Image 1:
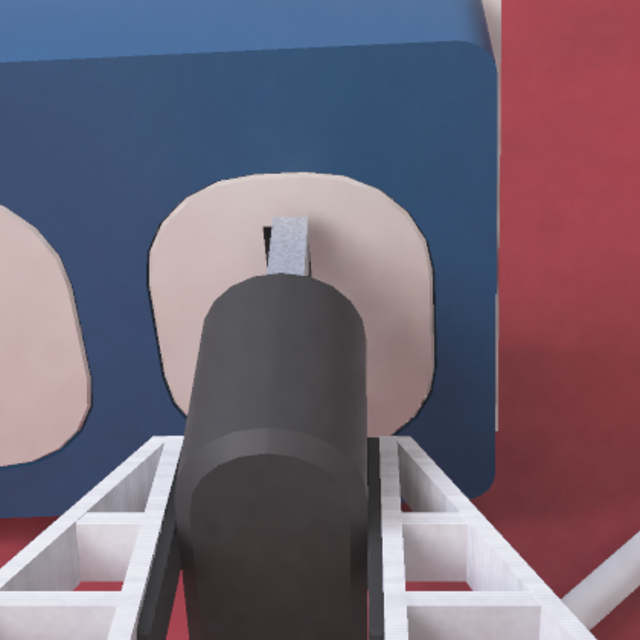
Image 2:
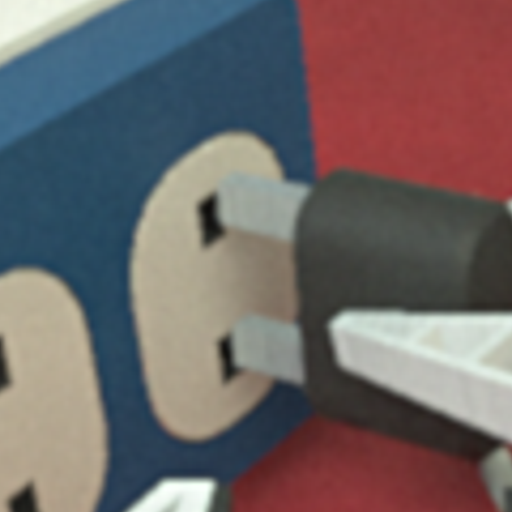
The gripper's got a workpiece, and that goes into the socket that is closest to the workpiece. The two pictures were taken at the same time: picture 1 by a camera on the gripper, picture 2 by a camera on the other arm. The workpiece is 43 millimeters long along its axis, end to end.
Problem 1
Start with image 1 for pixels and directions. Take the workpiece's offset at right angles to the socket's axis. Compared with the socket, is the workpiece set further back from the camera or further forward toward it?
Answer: Further forward

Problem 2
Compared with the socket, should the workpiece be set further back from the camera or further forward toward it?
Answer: Further back

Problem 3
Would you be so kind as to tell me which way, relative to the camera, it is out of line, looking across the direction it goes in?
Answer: Toward the camera

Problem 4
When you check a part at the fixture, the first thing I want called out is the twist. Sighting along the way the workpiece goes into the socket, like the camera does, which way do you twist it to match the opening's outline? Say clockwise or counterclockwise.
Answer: counterclockwise

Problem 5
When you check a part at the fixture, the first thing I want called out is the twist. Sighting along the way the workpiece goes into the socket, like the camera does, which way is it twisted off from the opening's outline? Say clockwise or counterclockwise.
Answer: clockwise
